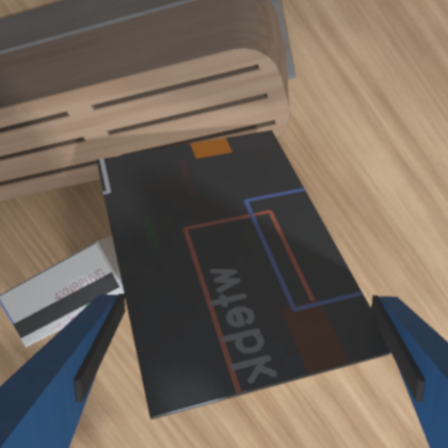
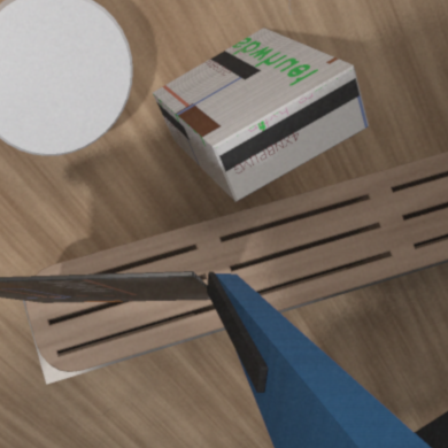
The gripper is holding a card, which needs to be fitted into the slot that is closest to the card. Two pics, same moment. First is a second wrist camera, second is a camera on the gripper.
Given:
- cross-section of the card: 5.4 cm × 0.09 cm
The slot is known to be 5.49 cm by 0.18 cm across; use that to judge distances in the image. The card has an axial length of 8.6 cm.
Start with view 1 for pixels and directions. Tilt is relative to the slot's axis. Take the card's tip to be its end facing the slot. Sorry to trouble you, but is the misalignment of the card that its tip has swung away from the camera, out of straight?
Yes
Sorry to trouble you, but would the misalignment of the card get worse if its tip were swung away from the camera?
Yes
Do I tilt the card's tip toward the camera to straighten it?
Yes.
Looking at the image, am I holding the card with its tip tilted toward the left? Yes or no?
Yes
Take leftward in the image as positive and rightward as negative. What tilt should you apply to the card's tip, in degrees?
-16°
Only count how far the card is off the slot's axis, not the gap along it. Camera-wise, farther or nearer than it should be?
Nearer
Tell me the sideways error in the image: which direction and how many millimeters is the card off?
Right, 1.5 mm
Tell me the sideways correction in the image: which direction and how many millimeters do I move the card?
Left, 1.5 mm
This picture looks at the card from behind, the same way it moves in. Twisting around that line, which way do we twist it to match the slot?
Counterclockwise.
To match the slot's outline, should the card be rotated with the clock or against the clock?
against
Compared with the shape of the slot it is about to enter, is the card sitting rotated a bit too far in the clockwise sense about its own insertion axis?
Yes
